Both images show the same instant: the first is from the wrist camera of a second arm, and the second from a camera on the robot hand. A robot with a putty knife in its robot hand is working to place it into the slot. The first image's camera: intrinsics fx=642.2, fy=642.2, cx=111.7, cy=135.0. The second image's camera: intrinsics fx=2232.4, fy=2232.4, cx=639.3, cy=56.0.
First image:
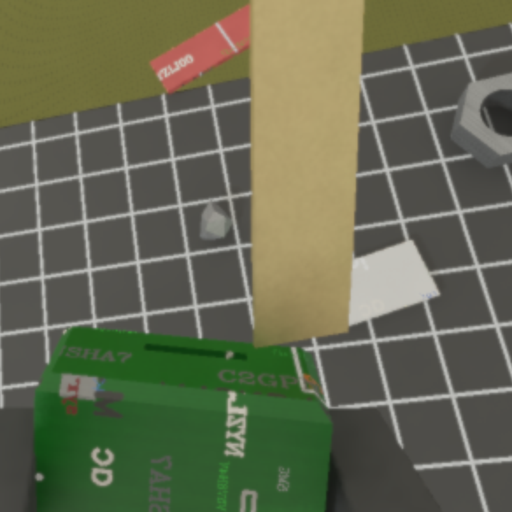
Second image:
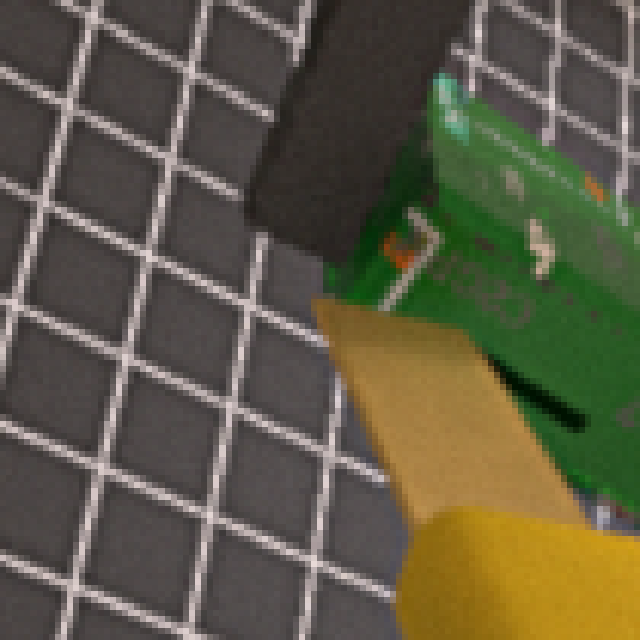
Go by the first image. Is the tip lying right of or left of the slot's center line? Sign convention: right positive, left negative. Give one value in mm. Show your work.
Tip at (301, 338), slot at (195, 351)
Gap along the axis ≈ 3.6 mm
Pushed straight in, it lands at (299, 362)
Its miss has a component of 104.8 px right
Scale that way ≈ 7.21 px/mm
Offset = 104.8 / 7.21 = 14.5 mm
So: +14.5
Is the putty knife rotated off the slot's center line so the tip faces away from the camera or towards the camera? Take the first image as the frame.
away
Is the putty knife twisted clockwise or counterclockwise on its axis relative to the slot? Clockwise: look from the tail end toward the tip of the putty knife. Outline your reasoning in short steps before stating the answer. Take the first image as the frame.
Across its tip, its midline runs from (254, 346) to (347, 330)
Matched to the slot, that would run from (251, 337) to (352, 340)
So it's rolled about 18° counterclockwise
So: counterclockwise
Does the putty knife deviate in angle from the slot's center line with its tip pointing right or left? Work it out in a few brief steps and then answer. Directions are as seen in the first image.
Tip at (301, 338)
30 mm back along its center line: (304, 135)
If it were straight, that would be at (318, 127)
The difference has a component of 15.8 px left
At about 8.1 px/mm, that's 15.8 / 8.1 = 2.0 mm
Its tail end leans asin(2.0 / 30) = 4° that way, so its tip points right
So: right
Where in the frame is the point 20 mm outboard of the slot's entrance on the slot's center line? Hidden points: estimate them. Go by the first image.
(202, 218)
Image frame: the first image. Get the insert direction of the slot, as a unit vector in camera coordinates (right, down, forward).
[-0.03, 0.99, 0.17]
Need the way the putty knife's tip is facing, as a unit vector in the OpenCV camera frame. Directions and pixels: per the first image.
[0.07, 0.95, 0.31]
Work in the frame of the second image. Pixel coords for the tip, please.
(386, 316)
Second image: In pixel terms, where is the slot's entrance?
(519, 386)
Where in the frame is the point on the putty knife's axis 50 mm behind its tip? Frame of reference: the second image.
(516, 552)
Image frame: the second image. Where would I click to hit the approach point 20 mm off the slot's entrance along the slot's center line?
(536, 490)
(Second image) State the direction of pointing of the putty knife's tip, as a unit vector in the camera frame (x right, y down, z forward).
[-0.27, -0.20, 0.94]
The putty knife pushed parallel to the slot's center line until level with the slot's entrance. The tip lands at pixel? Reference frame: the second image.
(386, 299)
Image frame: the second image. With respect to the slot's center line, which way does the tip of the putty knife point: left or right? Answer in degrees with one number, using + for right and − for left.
-9
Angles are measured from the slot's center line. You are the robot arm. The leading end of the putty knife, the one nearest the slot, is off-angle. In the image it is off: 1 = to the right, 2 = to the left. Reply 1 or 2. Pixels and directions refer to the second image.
2
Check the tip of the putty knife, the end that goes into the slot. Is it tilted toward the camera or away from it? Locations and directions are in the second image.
Away from it
